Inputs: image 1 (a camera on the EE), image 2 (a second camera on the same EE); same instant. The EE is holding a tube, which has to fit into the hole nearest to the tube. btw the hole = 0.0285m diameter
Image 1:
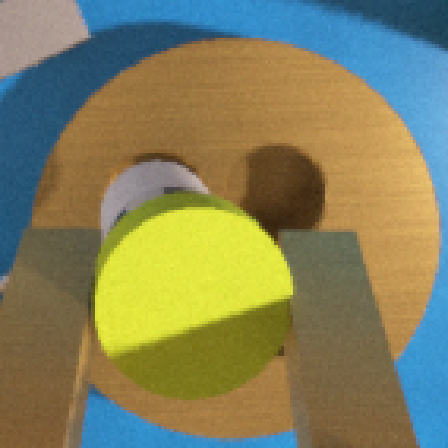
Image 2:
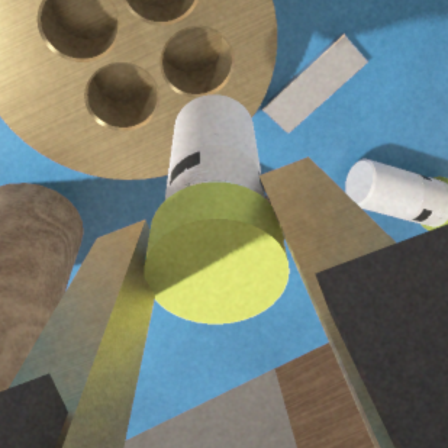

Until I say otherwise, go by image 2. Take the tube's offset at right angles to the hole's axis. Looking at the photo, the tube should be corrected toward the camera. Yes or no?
Yes
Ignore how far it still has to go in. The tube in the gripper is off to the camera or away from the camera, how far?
Away from the camera, 6.1 mm.
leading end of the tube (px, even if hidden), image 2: (213, 128)
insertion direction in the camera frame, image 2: [-0.14, -0.44, 0.89]
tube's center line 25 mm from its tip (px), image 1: (168, 244)
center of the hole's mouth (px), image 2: (197, 62)
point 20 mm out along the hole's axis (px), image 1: (152, 218)
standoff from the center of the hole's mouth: 46.4 mm
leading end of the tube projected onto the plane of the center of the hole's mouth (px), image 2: (198, 77)
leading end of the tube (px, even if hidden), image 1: (156, 216)
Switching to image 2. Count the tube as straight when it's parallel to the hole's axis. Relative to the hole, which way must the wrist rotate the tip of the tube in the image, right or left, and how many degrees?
Left, 8 degrees
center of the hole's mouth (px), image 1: (156, 203)
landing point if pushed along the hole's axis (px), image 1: (163, 182)
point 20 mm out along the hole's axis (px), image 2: (203, 80)
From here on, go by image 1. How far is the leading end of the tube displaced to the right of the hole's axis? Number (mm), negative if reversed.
2.2
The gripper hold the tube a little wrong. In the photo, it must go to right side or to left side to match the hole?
Left side
